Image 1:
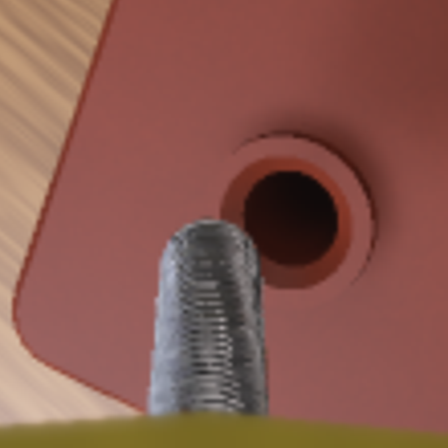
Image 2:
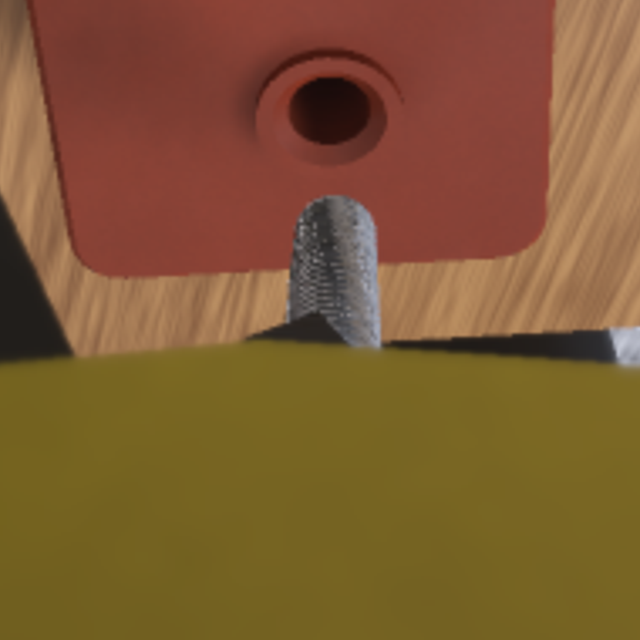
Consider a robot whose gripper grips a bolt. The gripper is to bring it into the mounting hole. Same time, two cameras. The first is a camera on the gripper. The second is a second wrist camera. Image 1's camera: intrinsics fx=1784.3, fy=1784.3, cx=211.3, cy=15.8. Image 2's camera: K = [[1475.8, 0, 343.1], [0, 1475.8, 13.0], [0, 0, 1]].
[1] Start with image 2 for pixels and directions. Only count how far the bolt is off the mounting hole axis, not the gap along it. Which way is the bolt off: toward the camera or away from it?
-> Away from the camera, 2 mm.

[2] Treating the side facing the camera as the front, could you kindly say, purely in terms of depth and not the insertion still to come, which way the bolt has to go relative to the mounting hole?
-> Toward the front

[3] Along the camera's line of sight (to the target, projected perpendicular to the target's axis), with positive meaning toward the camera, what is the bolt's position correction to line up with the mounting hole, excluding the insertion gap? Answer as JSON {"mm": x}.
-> {"mm": 2}

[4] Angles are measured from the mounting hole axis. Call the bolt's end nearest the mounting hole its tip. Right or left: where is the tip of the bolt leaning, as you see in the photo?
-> right

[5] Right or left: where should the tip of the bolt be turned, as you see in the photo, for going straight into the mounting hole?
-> left

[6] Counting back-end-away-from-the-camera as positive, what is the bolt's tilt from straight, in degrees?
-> -18 degrees

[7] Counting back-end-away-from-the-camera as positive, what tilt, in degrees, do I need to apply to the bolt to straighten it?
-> 18 degrees
